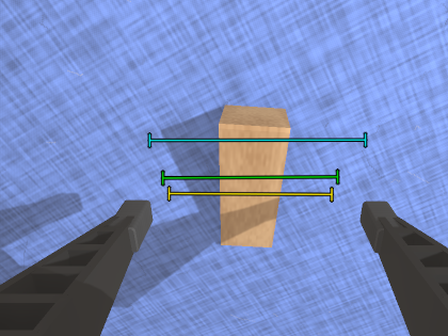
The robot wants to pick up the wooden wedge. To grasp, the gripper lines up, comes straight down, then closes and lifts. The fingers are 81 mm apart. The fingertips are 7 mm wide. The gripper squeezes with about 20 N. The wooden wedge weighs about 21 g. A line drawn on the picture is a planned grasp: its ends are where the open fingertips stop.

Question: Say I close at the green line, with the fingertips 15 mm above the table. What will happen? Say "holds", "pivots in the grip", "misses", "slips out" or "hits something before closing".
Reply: holds
